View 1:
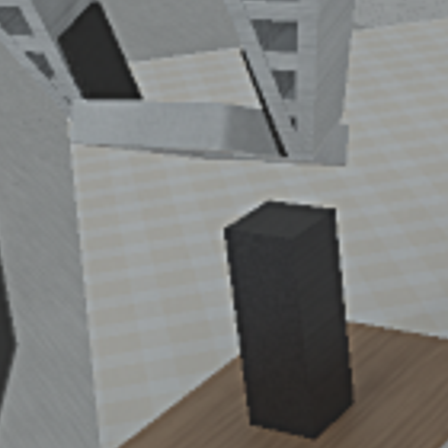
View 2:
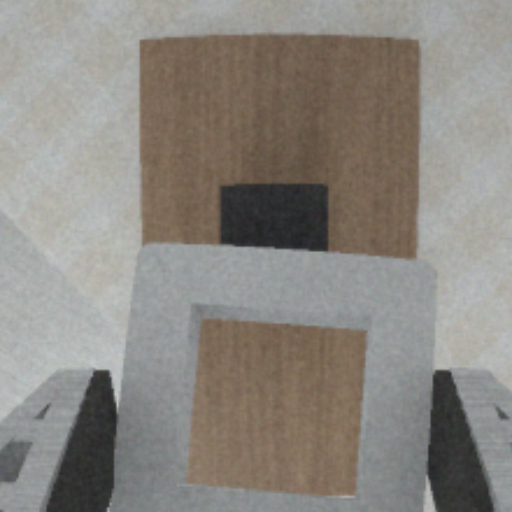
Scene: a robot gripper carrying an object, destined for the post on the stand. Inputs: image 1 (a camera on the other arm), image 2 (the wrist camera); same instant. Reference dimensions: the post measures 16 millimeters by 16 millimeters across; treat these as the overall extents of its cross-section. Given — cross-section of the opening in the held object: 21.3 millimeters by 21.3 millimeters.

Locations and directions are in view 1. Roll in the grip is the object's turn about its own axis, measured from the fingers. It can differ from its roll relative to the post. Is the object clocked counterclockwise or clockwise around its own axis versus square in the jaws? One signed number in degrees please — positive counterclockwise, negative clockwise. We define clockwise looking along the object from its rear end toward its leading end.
-5
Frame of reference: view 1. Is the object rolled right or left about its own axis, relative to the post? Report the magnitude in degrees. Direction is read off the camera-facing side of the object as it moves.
4° left
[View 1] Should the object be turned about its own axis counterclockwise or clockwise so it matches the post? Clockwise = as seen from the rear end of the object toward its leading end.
counterclockwise
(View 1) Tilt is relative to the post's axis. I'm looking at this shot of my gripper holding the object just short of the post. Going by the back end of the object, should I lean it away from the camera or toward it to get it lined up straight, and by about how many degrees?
Toward the camera, 21°
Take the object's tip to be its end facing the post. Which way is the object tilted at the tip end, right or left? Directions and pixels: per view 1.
Left
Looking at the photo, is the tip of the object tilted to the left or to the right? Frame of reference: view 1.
To the left.
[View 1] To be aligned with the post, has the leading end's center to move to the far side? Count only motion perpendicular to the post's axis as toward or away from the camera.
yes
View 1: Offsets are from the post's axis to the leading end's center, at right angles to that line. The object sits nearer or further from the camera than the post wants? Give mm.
Nearer, 16.2 mm.
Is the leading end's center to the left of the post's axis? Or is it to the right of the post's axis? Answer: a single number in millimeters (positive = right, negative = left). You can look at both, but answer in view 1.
-11.4
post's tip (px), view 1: (279, 218)
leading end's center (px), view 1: (210, 155)
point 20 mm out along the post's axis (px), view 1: (268, 120)
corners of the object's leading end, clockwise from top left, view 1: (65, 142), (223, 150), (350, 167), (199, 159)
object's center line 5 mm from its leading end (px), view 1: (212, 127)
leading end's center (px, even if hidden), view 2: (276, 406)
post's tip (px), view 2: (273, 237)
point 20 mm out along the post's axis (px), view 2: (272, 246)
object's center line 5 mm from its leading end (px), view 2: (274, 402)
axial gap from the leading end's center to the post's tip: 20.0 mm
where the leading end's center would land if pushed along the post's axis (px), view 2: (277, 366)
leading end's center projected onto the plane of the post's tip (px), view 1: (224, 257)
